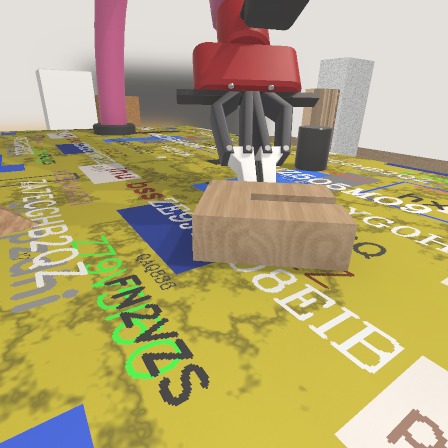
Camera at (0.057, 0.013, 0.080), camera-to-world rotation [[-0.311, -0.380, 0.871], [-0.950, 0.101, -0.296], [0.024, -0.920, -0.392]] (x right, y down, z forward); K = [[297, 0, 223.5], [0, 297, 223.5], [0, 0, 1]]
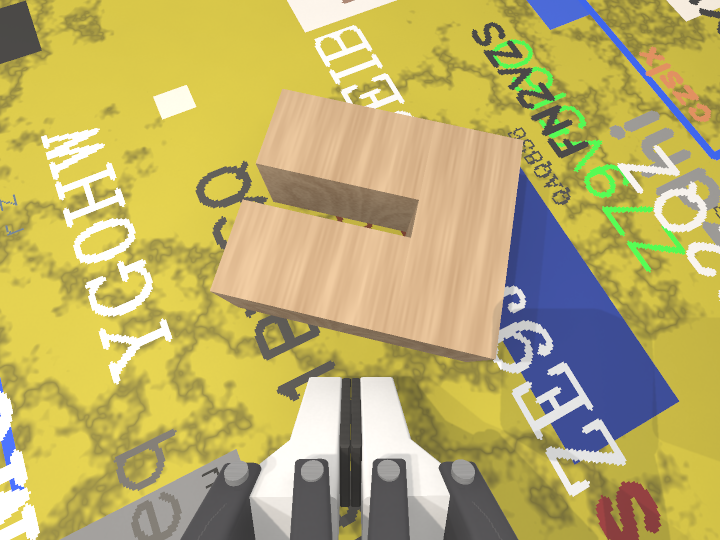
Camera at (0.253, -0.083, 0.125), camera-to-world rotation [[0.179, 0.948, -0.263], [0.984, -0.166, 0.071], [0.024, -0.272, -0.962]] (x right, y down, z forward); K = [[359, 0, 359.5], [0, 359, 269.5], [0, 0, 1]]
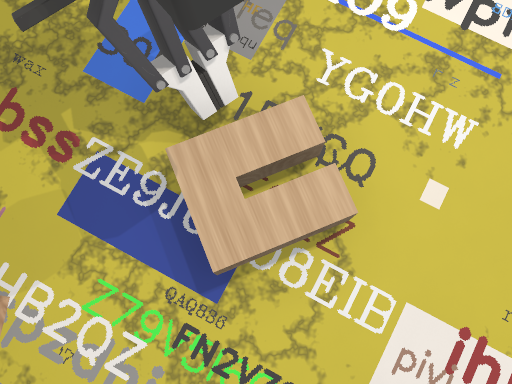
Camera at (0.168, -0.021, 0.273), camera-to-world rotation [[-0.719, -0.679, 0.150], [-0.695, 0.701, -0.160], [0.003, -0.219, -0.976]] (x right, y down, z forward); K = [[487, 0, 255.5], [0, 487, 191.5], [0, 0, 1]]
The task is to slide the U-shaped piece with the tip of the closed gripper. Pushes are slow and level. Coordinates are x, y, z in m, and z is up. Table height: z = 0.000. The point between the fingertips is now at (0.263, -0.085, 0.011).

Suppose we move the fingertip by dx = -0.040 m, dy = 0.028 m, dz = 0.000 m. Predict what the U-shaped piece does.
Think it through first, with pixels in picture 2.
The push goes from (350, 405) to (411, 262).
In picture 2, it goes mostly up.
The center of mass is at (380, 228).
The push's line passes right of the center of mass.
Pushing up, right of the center of mass, turns it counterclockwise.
Answer: It slides, and turns counterclockwise by about 20° (seen from above).
